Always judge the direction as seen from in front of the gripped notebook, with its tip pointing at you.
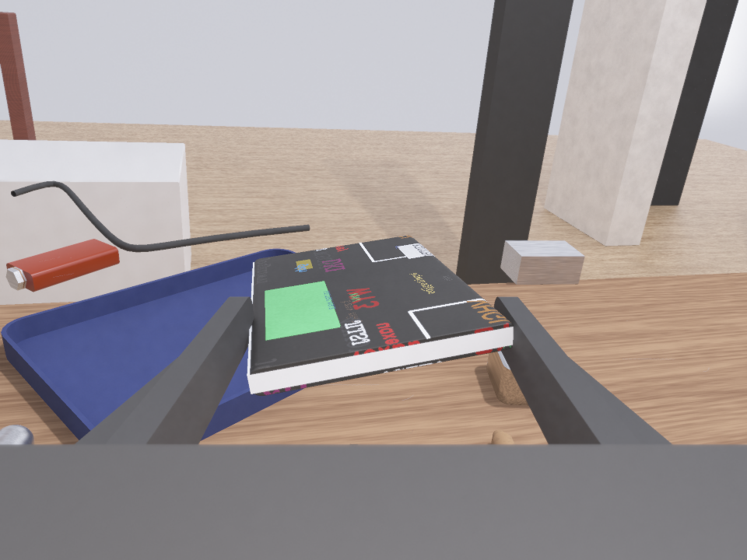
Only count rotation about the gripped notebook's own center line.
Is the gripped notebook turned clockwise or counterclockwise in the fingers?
clockwise

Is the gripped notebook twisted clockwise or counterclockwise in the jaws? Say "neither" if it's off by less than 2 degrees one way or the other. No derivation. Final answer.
clockwise
